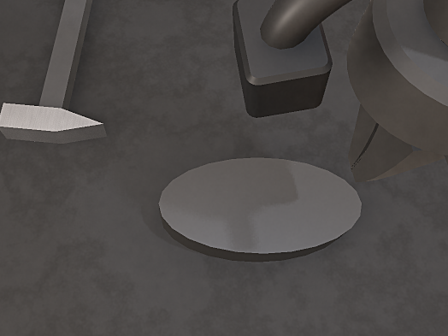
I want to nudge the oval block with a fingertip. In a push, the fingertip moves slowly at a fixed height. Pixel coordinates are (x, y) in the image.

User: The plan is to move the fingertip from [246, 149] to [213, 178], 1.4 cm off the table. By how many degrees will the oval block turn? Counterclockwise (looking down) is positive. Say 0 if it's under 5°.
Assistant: 19
